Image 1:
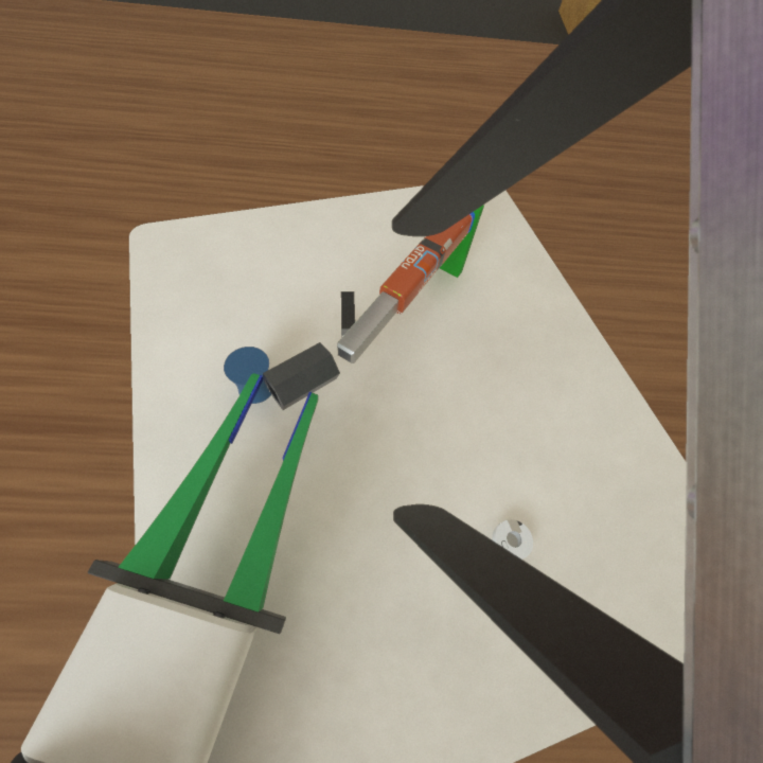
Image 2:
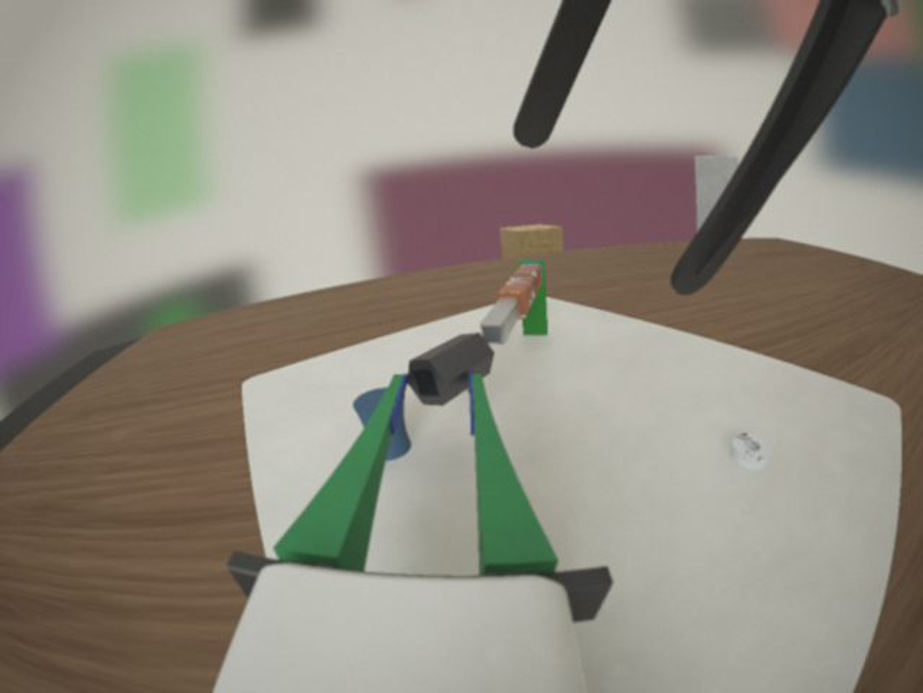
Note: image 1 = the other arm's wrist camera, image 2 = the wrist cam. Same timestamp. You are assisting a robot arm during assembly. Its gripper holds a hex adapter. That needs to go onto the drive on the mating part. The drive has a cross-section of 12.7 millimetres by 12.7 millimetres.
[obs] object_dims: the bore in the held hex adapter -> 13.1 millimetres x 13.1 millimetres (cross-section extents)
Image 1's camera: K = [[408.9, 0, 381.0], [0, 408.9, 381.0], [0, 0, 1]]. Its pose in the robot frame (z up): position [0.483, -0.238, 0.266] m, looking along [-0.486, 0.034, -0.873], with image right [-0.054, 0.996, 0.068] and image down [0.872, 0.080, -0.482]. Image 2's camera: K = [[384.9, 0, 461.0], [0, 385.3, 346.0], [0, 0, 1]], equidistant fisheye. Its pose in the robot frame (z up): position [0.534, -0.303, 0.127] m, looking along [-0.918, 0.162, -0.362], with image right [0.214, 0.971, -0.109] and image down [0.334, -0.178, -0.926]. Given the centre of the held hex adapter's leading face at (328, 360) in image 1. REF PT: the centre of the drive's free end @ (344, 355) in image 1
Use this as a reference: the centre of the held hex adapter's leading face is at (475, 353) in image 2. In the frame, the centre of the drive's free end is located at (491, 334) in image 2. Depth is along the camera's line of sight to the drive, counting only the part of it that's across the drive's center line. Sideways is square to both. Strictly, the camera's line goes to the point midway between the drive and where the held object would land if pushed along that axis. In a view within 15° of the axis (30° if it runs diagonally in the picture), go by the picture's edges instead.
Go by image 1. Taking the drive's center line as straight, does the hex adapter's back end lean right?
No
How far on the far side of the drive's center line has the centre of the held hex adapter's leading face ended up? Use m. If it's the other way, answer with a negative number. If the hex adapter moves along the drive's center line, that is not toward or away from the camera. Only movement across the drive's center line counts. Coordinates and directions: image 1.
0.0118
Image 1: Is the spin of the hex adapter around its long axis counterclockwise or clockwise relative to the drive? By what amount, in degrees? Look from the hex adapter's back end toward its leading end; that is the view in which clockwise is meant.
Counterclockwise, 12 degrees
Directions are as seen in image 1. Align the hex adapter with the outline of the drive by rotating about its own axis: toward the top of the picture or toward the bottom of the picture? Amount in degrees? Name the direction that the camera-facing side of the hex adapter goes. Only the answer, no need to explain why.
Down, 12 degrees
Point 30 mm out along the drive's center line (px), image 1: (313, 391)
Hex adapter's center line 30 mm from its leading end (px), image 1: (286, 384)
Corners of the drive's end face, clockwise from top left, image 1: (336, 345), (351, 354), (351, 363), (337, 355)
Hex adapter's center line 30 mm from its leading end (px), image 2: (438, 375)
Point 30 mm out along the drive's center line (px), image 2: (476, 357)
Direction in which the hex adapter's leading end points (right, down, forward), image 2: [0.60, -0.33, 0.72]
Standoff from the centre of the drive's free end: 0.0043 m
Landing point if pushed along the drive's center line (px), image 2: (477, 350)
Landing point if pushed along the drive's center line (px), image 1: (332, 355)
